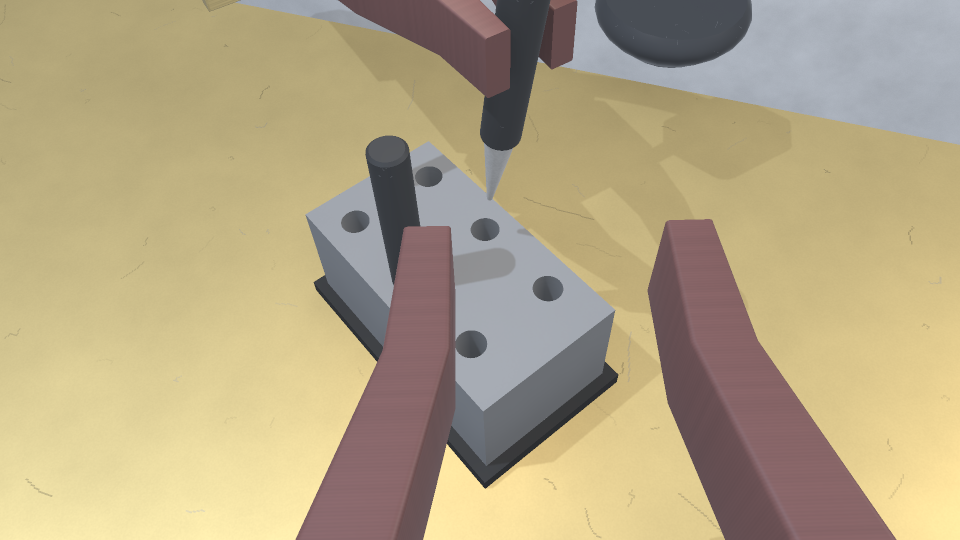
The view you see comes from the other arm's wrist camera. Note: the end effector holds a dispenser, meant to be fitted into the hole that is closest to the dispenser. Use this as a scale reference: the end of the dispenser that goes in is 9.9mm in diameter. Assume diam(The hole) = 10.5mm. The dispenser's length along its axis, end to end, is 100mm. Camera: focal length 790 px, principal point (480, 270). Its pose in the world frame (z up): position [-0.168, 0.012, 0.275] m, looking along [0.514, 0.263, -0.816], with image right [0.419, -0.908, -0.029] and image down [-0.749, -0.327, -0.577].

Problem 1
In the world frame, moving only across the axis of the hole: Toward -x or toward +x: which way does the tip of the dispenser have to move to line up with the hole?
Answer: +x
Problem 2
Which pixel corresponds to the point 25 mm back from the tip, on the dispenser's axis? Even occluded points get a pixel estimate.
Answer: (496, 155)
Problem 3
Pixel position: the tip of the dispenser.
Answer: (489, 197)
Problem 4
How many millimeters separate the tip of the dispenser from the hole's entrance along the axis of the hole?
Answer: 21.5 mm
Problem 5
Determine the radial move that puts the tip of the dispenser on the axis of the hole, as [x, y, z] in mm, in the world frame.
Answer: [2.3, 3.3, 0.0]
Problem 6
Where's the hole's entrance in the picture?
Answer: (485, 229)
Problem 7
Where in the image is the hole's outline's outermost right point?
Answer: (499, 228)
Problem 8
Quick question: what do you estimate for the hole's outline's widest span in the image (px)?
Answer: 29
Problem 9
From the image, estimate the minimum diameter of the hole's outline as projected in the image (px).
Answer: 23
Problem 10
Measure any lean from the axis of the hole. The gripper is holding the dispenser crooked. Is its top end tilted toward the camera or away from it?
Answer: toward
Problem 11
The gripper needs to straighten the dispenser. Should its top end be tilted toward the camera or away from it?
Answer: away
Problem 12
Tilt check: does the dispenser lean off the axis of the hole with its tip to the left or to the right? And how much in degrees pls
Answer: 6° left
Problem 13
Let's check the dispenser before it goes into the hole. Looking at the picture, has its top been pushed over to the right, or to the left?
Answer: Right
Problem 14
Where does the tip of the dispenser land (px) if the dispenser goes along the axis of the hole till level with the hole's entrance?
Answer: (490, 237)
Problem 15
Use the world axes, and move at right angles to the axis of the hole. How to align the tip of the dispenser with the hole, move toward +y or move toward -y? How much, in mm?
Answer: 3.3 mm +y
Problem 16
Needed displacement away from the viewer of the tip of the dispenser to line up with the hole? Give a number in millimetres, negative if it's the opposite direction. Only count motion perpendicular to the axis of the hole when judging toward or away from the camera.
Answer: 3.5
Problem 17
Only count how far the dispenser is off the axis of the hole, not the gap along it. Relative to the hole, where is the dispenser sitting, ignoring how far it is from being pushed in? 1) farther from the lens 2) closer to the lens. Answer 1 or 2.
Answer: 2
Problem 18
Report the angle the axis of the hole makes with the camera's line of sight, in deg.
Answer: 38
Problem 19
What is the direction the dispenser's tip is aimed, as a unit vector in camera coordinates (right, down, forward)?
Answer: [-0.08, 0.43, 0.90]
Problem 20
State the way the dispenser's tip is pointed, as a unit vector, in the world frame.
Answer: [0.10, 0.16, -0.98]
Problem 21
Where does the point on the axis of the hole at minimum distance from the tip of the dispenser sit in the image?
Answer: (483, 190)
